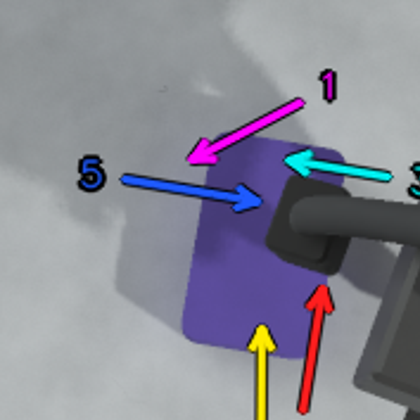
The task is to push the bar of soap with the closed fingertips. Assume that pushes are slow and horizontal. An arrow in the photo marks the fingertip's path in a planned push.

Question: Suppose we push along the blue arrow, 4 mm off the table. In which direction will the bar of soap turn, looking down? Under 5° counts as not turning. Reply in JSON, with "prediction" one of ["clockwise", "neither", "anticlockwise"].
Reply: {"prediction": "clockwise"}
